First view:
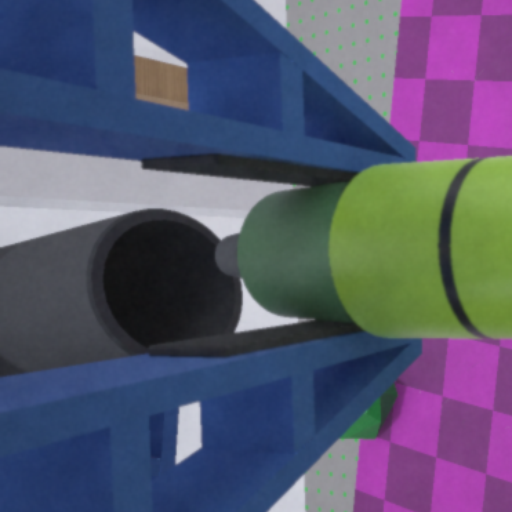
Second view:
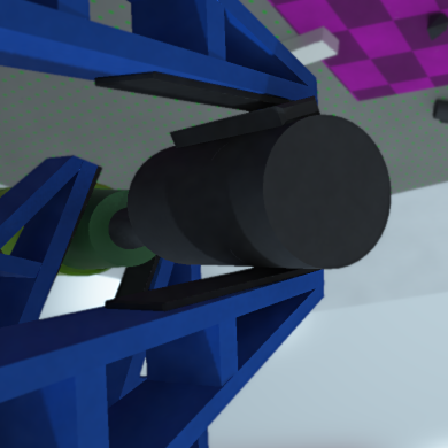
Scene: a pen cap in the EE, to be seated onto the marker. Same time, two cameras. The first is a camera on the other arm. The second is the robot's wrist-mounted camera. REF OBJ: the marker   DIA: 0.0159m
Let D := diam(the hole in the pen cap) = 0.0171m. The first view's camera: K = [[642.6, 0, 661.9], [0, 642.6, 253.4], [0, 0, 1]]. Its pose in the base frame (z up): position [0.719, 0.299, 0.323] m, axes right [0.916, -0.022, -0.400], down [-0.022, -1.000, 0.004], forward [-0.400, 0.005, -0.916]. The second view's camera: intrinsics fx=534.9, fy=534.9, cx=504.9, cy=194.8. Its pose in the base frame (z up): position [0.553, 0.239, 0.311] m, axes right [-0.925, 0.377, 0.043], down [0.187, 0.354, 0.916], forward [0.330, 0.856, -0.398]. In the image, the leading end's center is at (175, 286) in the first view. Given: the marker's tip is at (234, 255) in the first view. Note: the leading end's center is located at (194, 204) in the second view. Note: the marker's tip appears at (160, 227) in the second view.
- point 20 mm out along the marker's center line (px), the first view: (103, 258)
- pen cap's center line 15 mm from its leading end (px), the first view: (81, 309)
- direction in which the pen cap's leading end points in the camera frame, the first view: [0.96, -0.20, -0.20]
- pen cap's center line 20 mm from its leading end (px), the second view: (264, 197)
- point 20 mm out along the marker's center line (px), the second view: (241, 226)
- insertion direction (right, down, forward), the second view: [-0.92, 0.03, 0.39]
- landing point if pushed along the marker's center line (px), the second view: (146, 206)
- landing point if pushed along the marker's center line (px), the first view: (255, 285)

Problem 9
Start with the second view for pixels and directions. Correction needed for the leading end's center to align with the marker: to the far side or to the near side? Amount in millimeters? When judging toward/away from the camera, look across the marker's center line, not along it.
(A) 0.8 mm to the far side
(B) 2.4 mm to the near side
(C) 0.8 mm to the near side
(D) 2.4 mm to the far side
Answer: D

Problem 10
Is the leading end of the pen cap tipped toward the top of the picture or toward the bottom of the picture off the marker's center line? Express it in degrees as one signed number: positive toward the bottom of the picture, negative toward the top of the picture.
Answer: 1

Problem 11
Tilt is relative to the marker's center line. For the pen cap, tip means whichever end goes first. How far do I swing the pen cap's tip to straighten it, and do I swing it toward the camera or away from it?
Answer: 11°, toward the camera

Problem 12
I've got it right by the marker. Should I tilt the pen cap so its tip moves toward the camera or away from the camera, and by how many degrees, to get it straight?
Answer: Tip toward the camera, 11°

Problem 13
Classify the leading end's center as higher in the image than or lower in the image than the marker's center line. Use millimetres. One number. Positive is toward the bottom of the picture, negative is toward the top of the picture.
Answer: -3.9

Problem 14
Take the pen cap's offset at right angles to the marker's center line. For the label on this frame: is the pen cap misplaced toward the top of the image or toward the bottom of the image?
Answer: Top
